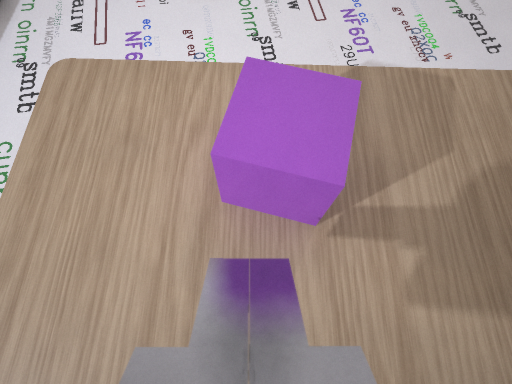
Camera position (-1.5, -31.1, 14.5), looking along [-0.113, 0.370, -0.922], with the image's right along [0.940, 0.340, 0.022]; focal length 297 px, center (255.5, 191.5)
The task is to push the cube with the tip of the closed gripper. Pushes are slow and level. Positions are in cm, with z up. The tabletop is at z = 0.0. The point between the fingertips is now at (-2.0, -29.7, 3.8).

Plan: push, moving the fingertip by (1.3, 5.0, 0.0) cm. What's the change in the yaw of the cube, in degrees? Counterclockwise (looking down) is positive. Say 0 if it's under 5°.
22

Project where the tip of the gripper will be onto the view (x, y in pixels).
(320, 164)

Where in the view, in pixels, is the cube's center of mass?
(283, 148)

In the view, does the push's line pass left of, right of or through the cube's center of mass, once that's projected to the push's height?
Right of it

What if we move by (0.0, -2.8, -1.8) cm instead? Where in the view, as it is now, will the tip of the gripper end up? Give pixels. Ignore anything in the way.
(223, 349)

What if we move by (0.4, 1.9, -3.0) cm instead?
(272, 244)
